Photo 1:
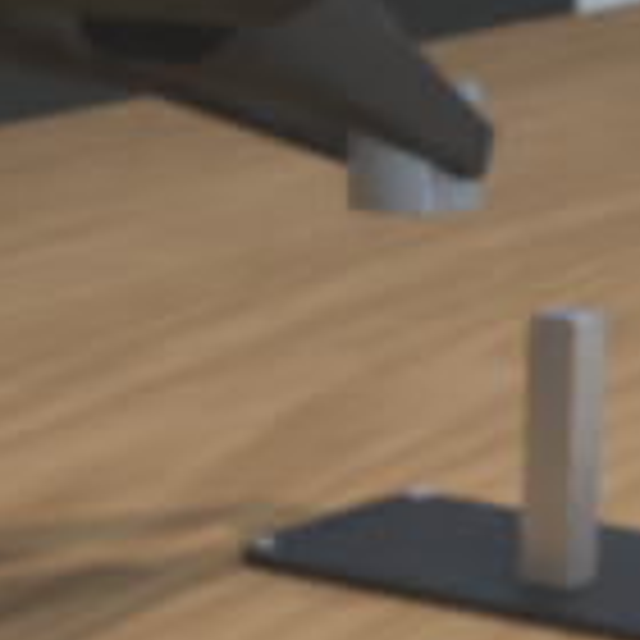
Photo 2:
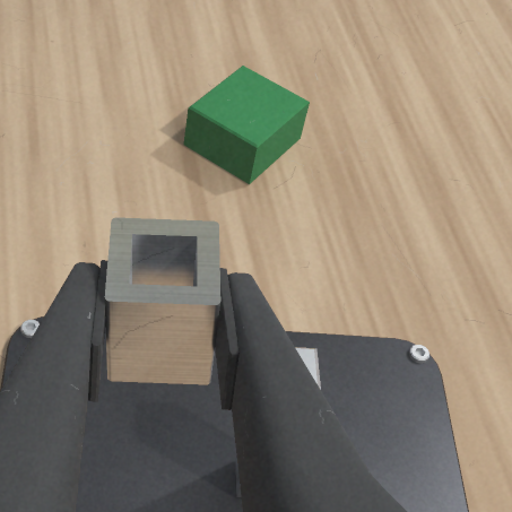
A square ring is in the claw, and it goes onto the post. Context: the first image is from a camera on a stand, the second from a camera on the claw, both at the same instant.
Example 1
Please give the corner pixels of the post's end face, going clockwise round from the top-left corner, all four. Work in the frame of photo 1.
x=533, y=312, x=559, y=306, x=599, y=311, x=574, y=318
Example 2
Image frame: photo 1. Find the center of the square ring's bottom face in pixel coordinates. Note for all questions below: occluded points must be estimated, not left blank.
x=414, y=209
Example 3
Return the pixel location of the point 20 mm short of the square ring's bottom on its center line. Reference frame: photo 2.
x=163, y=266
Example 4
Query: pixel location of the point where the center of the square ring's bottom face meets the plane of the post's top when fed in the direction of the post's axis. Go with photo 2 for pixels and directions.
x=154, y=391
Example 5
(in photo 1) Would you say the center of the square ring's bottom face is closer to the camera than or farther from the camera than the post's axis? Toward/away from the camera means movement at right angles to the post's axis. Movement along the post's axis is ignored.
Farther
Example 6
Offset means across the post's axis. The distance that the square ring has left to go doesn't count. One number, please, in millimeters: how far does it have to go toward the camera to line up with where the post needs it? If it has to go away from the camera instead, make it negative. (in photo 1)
+8.1 mm
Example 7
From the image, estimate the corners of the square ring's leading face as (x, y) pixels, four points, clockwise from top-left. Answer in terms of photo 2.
x=113, y=301, x=209, y=304, x=210, y=386, x=107, y=382
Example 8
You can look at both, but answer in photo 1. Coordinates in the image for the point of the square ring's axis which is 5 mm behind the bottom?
x=413, y=181
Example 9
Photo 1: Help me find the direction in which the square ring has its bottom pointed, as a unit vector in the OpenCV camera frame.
[0.02, 0.97, 0.25]
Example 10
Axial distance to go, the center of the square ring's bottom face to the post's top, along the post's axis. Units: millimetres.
16.2 mm
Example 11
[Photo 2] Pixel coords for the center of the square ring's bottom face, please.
x=160, y=342
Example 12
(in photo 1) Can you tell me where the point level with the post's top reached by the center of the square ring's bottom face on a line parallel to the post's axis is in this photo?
x=412, y=300
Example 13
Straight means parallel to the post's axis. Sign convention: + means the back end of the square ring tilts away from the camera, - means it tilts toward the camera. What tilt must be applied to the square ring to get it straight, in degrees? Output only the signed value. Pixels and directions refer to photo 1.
-2
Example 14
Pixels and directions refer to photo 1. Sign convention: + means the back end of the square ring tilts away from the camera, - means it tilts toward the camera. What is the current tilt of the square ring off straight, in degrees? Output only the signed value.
+2
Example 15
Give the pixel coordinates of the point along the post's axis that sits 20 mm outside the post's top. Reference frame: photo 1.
x=570, y=197
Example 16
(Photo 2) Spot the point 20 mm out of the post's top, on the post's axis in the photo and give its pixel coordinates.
x=315, y=302
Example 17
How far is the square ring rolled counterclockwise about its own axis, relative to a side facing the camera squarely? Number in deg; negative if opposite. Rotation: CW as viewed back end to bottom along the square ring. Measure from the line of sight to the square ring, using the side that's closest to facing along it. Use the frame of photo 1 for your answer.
-35
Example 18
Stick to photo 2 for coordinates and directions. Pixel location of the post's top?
x=294, y=365
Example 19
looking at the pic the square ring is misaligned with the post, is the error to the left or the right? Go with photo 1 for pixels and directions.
to the left
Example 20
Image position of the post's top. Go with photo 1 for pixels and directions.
x=566, y=312
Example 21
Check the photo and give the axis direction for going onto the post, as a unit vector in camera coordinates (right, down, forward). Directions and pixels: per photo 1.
[-0.01, 0.96, 0.29]
